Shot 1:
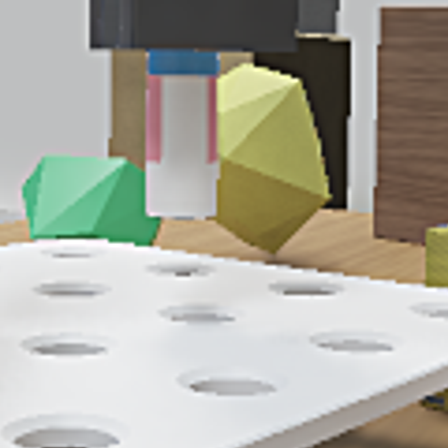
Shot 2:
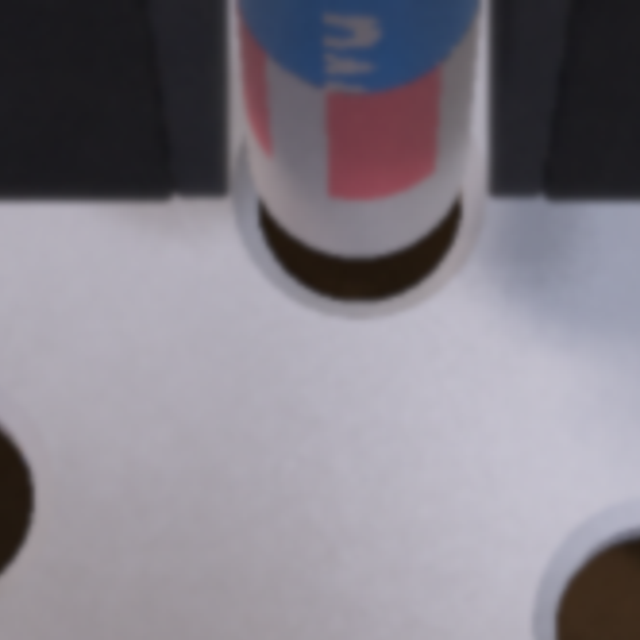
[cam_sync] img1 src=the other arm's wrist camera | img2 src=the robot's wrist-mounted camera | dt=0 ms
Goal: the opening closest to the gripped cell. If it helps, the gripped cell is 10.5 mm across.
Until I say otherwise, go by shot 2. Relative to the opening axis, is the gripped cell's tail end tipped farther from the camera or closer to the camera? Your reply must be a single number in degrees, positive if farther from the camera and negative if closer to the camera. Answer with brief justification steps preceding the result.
Tip at (358, 149)
10 mm back along its center line: (358, 67)
If it were straight, that would be at (358, 67)
The difference has a component of 0.0 px closer to the camera
At about 22.36 px/mm, that's 0.0 / 22.36 = 0.0 mm
Its tail end leans asin(0.0 / 10) = 0° that way
Final answer: 0
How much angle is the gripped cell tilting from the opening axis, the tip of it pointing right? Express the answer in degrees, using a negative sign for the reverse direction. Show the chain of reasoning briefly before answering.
Tip at (358, 149)
10 mm back along its center line: (358, 67)
If it were straight, that would be at (358, 67)
The difference has a component of 0.0 px left
At about 22.36 px/mm, that's 0.0 / 22.36 = 0.0 mm
Its tail end leans asin(0.0 / 10) = 0° that way
Final answer: 0
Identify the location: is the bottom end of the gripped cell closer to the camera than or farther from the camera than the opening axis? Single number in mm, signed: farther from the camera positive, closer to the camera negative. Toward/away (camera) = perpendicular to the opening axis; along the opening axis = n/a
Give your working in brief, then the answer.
Shot 2: tip at (358, 149), opening at (359, 191)
Shot 1: tip at (181, 215), opening at (201, 313)
Let g be the gap along the axis, d the offset away from shot 2's camera, and s the offset to the right in shot 2
s ≈ -0.1 mm
In shot 2 it looks 1.9 mm out along the axis: 0.34 g + 0.94 d = 1.9
In shot 1 it looks 14.3 mm out along the axis: 0.98 g + 0.06 d - 0.2 s = 14.3
Solving: g = 14.8 mm, d = -3.3 mm
Final answer: -3.3
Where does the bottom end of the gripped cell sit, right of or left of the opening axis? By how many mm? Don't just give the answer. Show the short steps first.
Tip at (358, 149), opening at (359, 191)
Gap along the axis ≈ 14.7 mm
Pushed straight in, it lands at (358, 254)
Its miss has a component of 1.2 px left
Scale that way ≈ 19.19 px/mm
Offset = 1.2 / 19.19 = 0.1 mm
Final answer: 0.1 mm left
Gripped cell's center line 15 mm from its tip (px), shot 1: (182, 112)
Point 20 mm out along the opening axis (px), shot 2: (359, 36)
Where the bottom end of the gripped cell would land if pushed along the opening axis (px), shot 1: (180, 314)
